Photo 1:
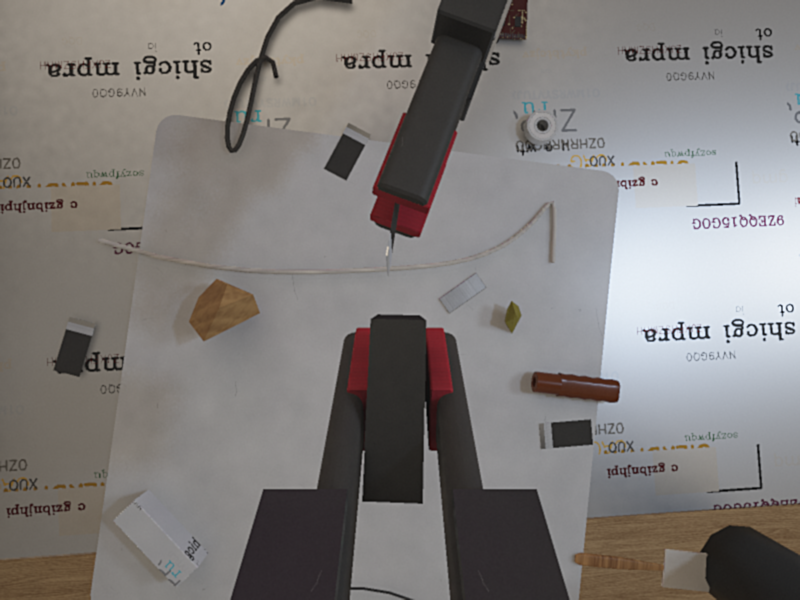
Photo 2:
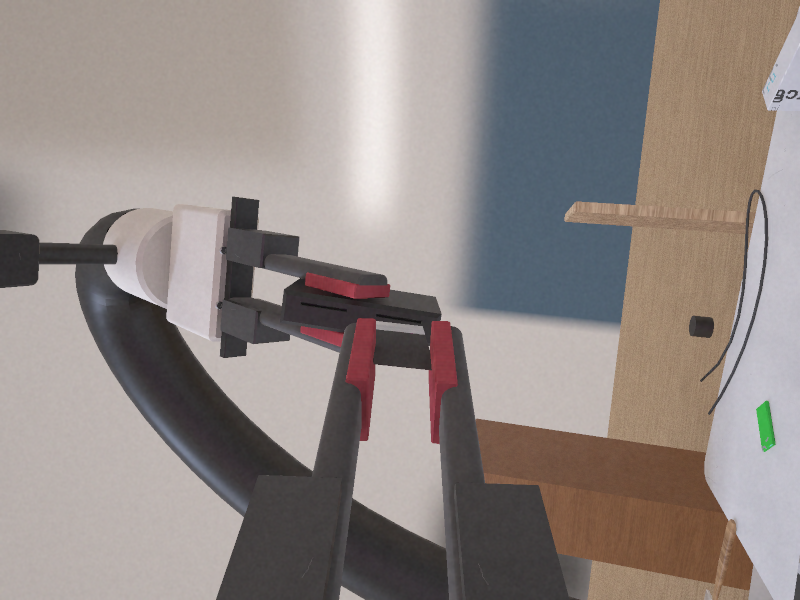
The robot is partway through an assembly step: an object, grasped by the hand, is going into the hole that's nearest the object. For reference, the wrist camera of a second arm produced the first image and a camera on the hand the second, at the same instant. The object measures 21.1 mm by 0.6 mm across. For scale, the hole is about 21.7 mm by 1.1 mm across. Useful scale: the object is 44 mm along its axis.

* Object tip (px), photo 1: (387, 266)
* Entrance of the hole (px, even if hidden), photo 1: (396, 346)
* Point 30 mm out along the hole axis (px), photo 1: (398, 274)
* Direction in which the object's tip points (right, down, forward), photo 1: [-0.14, 0.93, -0.34]
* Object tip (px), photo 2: (397, 324)
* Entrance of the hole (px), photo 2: (399, 318)
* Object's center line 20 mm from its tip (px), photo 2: (400, 341)
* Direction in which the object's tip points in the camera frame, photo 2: [-0.06, -0.28, 0.96]
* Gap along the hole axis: 33.1 mm
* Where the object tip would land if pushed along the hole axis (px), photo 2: (398, 309)
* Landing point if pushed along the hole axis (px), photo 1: (384, 346)
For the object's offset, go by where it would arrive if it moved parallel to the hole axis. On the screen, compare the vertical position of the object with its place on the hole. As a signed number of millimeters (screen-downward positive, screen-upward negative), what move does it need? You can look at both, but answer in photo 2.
+4.7 mm
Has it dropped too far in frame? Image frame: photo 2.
No
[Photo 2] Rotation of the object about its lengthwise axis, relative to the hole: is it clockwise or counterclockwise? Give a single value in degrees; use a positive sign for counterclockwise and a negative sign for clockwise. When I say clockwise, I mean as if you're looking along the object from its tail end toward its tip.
1.1
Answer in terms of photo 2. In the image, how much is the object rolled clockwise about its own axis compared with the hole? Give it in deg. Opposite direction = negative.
-1.1
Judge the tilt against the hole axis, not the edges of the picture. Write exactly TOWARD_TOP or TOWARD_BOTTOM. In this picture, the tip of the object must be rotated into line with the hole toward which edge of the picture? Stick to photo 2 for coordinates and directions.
TOWARD_BOTTOM
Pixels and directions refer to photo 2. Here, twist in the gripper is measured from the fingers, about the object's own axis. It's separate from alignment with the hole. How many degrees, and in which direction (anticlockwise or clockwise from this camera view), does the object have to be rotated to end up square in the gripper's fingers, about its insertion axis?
6.3°, anticlockwise
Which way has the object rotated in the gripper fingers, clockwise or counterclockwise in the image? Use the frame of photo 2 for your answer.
Clockwise
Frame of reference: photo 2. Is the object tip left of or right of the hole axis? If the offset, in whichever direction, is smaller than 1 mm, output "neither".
neither
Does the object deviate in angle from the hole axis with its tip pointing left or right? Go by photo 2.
Left
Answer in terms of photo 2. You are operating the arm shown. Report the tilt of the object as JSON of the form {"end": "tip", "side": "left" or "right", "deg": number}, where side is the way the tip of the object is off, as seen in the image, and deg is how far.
{"end": "tip", "side": "left", "deg": 4.0}
